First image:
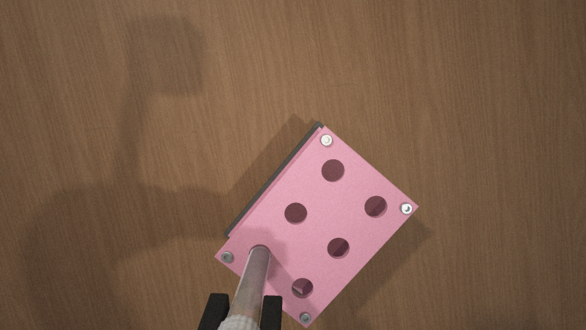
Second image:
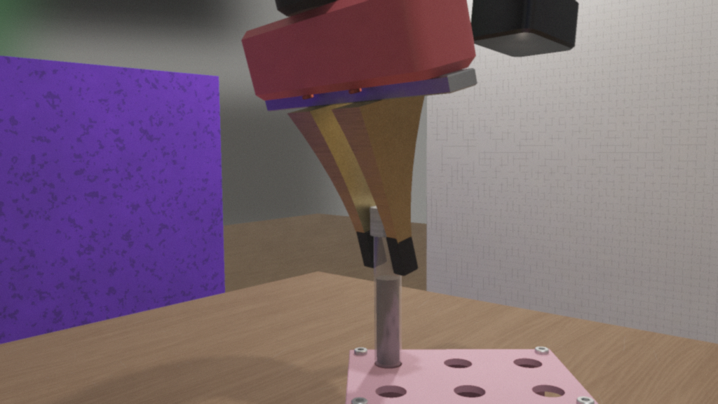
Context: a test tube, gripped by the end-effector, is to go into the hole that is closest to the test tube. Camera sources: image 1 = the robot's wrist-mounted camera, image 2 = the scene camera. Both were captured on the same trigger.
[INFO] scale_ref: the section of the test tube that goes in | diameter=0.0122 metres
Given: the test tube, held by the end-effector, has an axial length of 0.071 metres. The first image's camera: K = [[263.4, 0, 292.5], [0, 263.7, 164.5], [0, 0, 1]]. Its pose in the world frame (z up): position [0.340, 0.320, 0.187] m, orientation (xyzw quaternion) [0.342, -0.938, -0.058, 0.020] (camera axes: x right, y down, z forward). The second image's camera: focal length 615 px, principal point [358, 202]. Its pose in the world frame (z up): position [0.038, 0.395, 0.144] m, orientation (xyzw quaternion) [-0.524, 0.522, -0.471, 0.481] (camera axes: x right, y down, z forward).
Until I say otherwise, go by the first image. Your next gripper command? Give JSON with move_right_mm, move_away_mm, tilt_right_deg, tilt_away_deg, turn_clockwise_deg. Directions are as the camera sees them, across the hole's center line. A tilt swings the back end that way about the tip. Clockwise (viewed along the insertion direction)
{"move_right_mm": -0.2, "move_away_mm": -0.1, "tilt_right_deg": 0, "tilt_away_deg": 0, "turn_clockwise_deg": 0}
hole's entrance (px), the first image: [260, 254]
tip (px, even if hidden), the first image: [260, 255]
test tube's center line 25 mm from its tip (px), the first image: [253, 279]
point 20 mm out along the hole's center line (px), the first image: [255, 273]
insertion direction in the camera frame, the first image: [0.00, -0.12, 0.99]
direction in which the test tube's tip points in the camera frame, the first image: [0.00, -0.13, 0.99]
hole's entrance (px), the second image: [388, 363]
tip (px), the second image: [388, 363]
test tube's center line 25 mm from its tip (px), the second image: [387, 309]
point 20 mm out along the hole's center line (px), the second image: [388, 320]
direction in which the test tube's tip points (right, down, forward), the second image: [0.01, 1.00, 0.10]
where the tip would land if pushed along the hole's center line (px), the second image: [388, 363]
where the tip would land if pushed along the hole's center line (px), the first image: [260, 255]
